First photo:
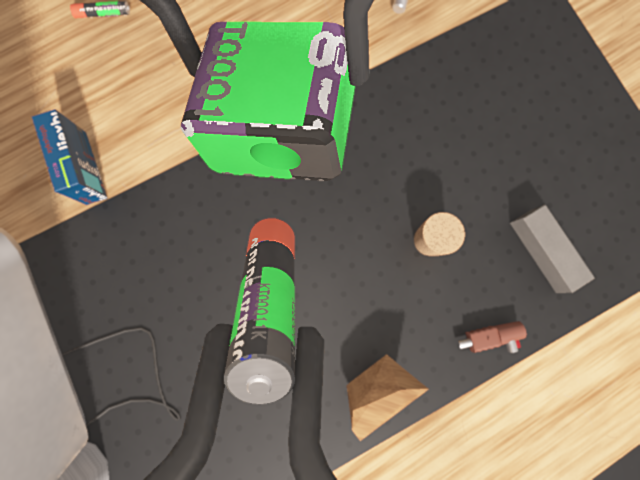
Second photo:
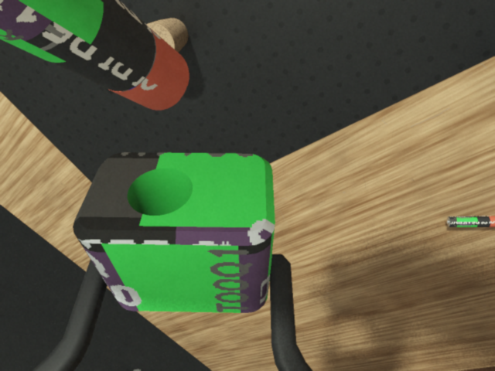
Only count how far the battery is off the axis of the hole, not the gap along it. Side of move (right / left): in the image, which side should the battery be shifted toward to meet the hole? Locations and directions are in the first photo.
Left

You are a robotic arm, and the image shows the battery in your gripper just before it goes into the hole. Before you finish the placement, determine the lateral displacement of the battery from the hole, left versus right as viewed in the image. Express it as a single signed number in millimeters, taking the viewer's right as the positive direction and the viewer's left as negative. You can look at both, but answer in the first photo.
+3.0 mm

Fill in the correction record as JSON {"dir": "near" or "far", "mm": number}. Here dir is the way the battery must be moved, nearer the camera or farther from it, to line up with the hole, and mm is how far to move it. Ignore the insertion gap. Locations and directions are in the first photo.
{"dir": "near", "mm": 11.3}

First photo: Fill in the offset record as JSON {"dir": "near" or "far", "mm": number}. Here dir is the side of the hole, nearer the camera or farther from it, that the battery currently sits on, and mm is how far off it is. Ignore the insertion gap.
{"dir": "far", "mm": 11.3}

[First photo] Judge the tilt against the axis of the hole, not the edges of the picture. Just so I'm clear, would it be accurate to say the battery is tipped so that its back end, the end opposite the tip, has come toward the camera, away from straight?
Yes

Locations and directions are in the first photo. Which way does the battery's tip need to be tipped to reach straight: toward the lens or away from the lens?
Toward the lens, by 44°.

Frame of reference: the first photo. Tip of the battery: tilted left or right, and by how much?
Left by 2°
